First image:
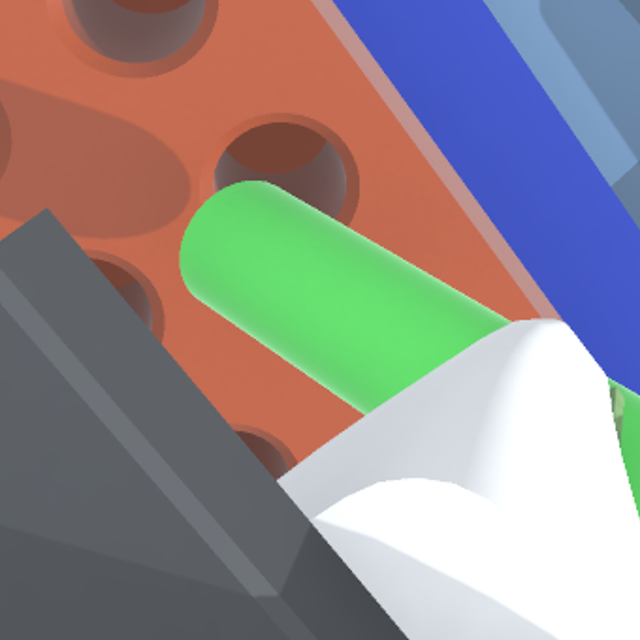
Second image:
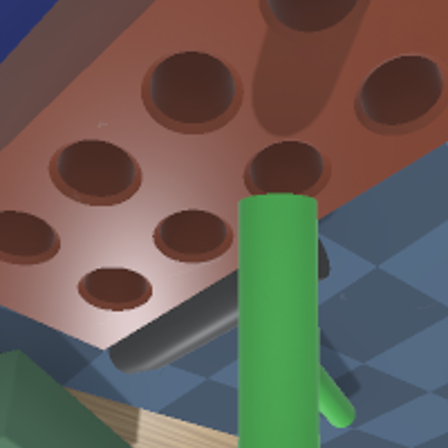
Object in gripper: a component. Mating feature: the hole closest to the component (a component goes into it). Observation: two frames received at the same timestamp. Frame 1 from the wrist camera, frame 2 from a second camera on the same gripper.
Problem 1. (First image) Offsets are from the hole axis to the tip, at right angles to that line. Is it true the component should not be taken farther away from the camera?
Yes
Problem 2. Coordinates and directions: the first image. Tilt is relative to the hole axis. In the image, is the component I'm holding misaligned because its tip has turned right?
No
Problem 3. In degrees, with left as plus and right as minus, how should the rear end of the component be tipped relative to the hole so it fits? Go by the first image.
+31°
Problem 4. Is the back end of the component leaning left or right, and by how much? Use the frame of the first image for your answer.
Right, 31°
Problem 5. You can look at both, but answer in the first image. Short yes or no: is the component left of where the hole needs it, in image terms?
Yes
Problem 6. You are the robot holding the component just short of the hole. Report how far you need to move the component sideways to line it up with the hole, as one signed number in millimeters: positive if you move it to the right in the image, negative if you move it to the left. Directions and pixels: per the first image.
+4.4 mm
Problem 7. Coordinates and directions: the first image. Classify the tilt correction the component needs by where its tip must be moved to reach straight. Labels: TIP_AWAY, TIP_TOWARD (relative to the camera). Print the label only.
TIP_AWAY
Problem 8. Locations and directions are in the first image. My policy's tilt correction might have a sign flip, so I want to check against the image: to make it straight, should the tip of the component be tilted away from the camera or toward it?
The tip should be tilted away from the camera.
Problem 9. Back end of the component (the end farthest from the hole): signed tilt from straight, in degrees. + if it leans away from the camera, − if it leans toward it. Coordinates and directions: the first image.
9°
